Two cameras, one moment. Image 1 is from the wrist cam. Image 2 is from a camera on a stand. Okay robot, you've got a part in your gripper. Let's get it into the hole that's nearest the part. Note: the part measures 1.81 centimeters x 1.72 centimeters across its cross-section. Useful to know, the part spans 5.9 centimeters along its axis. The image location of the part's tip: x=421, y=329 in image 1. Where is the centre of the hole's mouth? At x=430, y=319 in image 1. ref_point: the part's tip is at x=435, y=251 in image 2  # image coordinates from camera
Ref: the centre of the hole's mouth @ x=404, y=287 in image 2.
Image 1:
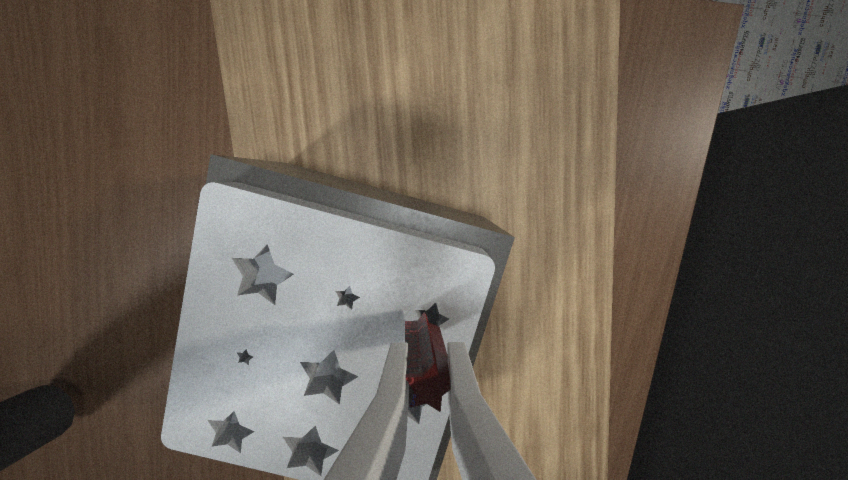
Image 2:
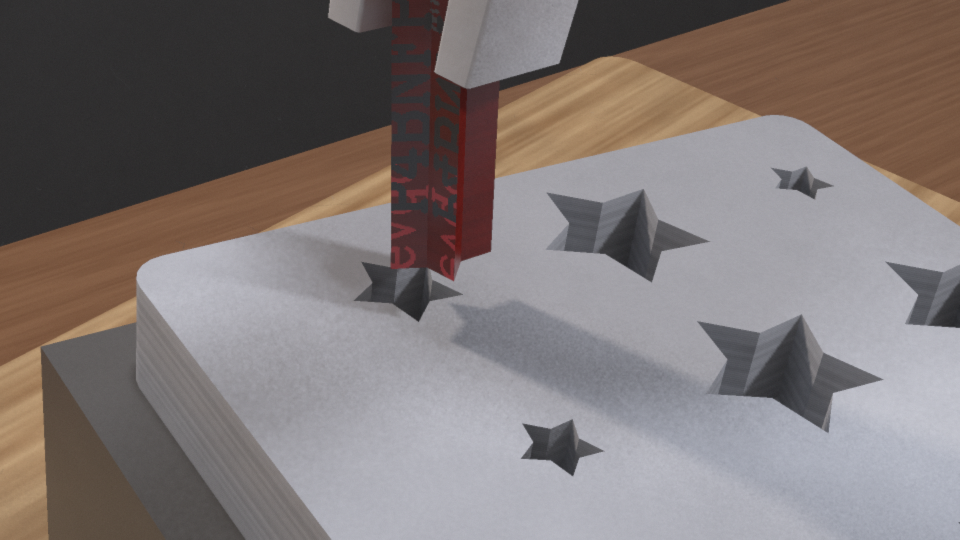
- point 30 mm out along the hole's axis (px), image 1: x=431, y=345
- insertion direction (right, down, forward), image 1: [0.00, -0.17, 0.99]
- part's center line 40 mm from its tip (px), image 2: x=441, y=40
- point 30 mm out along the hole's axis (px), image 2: x=422, y=139
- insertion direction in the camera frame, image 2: [-0.13, 0.82, 0.55]
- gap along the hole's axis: 0.0098 m
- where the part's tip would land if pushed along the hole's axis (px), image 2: x=429, y=297
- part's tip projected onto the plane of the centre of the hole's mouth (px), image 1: x=421, y=321
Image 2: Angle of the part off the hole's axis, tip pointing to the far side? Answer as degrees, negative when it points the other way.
+1
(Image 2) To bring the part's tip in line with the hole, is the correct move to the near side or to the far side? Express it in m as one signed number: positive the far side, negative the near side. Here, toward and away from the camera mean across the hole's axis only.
+0.0023
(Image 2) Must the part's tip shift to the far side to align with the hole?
yes
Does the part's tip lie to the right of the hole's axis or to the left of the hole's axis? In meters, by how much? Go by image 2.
right, 0.0046 m
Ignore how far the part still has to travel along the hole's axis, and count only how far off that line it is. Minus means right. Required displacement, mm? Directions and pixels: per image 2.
4.6 mm
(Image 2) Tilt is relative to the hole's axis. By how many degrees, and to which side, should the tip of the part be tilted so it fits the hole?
5° to the left
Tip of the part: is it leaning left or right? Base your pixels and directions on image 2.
Right.
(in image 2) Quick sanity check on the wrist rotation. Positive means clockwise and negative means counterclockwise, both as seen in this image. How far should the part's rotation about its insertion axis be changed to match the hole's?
4°
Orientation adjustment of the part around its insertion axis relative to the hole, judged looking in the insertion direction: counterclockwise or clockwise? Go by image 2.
clockwise
